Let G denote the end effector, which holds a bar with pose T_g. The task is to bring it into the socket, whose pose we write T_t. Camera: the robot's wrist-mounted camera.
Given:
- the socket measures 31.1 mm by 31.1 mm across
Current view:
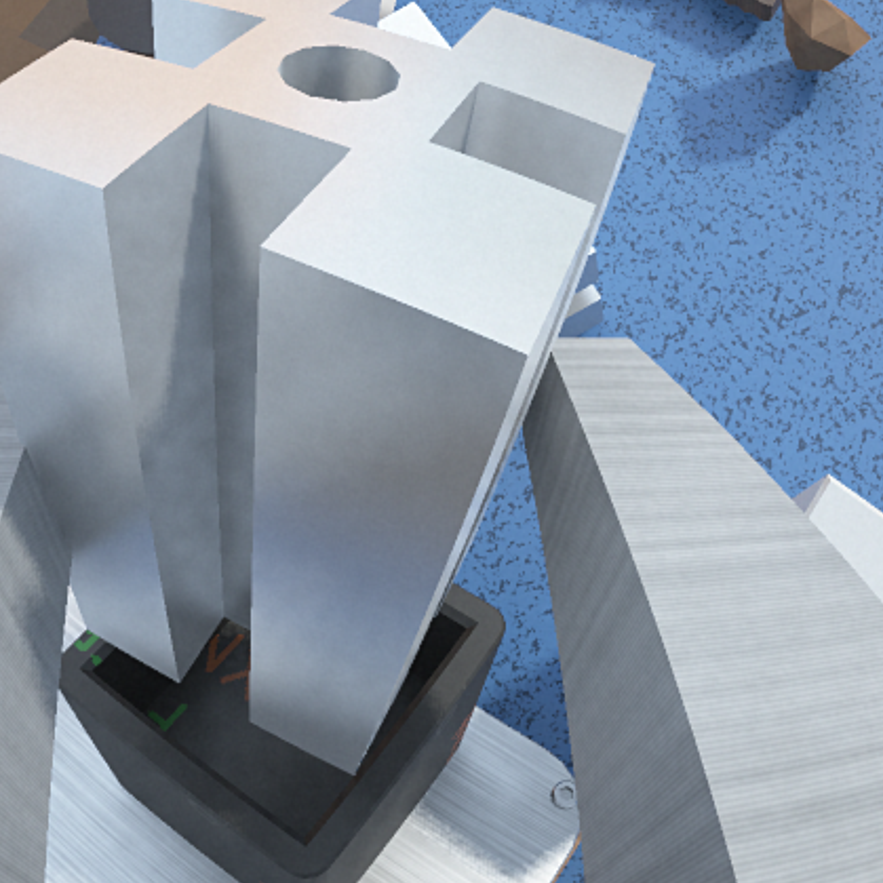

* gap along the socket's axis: 12 mm
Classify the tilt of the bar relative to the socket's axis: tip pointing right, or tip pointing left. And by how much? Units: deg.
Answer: left, 4°
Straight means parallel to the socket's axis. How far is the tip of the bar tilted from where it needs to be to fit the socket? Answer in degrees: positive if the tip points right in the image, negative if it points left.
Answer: -4°
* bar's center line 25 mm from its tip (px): [303, 435]
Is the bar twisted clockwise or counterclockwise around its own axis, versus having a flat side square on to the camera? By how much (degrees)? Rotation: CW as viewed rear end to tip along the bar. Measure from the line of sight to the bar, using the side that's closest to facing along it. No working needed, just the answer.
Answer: clockwise, 24°
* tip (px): [288, 583]
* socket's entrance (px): [280, 649]
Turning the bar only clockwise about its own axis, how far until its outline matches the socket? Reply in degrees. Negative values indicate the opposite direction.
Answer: 10
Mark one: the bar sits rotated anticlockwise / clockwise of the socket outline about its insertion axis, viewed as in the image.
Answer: anticlockwise
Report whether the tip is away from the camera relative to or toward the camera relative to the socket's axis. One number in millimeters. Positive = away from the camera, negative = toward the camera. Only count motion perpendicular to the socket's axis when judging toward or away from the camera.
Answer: 2
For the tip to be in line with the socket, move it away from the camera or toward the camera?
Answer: toward
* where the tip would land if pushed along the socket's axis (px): [292, 636]
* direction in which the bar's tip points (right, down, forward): [-0.05, 0.61, 0.79]
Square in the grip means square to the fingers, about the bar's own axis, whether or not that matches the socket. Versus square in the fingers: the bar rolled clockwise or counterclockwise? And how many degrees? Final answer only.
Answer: clockwise, 29°
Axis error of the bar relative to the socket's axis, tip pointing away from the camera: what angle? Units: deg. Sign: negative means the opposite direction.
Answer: 4
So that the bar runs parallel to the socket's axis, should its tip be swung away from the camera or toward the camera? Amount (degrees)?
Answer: toward, 4°
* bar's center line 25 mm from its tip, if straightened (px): [279, 419]
